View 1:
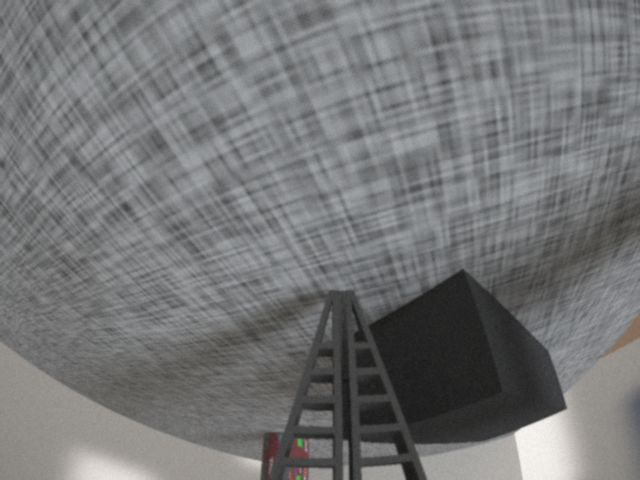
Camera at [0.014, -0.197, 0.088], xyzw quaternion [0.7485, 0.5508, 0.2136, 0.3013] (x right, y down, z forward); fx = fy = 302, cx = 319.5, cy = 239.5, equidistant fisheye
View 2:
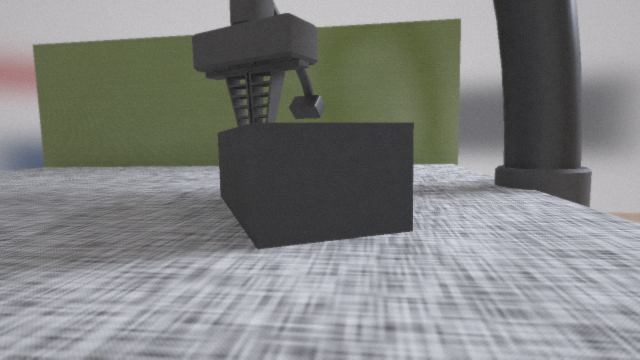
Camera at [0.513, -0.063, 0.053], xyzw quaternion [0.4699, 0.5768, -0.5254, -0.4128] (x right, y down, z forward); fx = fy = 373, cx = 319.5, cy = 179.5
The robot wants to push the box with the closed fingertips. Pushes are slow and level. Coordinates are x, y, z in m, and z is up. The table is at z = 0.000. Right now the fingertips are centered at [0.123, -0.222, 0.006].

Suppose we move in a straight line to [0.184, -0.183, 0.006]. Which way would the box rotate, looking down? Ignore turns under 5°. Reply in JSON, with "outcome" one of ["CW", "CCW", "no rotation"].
{"outcome": "no rotation"}

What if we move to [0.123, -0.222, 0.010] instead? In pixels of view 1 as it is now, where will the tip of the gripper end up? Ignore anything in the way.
[341, 301]
